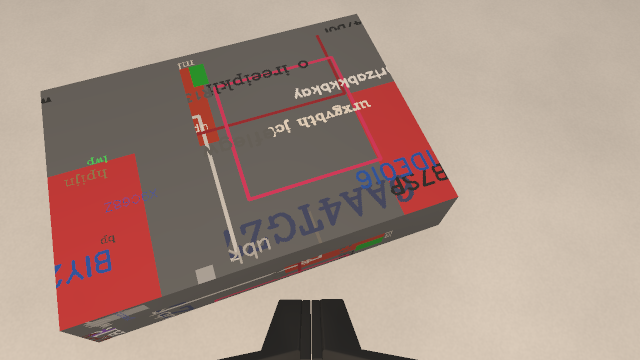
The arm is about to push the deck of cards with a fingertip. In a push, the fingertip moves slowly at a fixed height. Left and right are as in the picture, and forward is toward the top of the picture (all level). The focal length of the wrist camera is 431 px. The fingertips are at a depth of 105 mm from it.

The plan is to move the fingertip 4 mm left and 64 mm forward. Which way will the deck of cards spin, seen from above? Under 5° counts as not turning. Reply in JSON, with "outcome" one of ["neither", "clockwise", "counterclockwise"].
{"outcome": "counterclockwise"}

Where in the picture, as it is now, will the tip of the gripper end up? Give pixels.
(301, 110)

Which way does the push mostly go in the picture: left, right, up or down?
up
